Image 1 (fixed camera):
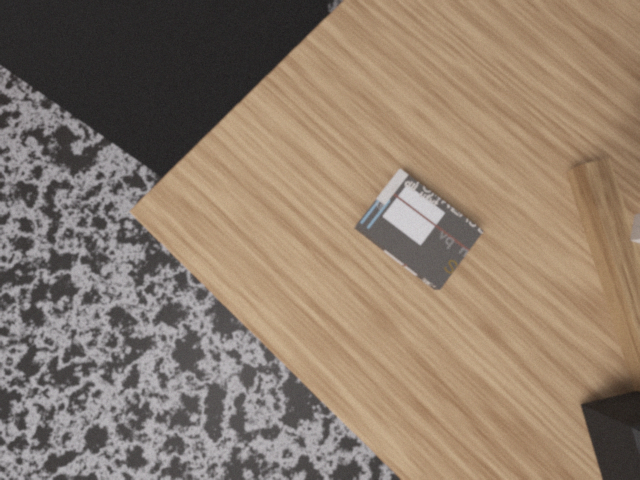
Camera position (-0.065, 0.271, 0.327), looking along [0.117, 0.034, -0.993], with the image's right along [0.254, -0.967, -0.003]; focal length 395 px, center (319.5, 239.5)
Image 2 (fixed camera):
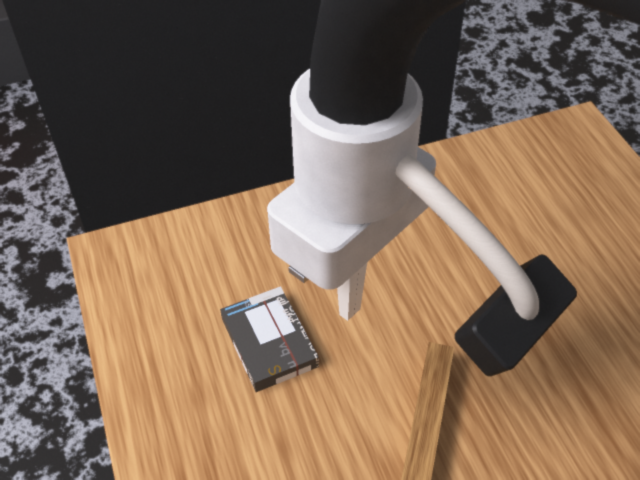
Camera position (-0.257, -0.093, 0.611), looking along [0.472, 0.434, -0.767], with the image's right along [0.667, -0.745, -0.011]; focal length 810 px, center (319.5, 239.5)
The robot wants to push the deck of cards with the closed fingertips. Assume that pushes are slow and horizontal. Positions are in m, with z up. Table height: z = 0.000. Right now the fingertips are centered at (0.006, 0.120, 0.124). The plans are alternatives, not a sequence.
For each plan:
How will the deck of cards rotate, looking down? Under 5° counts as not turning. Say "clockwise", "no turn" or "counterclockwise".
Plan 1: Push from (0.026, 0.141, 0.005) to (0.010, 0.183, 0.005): clockwise
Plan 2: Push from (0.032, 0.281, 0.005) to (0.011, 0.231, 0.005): no turn
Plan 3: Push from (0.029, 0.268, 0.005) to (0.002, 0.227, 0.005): counterclockwise
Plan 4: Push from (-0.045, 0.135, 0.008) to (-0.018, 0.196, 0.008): clockwise
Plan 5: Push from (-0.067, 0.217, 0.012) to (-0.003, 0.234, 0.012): clockwise
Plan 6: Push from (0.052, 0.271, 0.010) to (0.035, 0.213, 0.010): clockwise
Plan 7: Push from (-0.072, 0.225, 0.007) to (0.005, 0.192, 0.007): counterclockwise
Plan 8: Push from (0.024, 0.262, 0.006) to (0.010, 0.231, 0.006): no turn
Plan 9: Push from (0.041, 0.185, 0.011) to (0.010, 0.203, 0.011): no turn
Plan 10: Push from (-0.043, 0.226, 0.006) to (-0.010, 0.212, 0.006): no turn
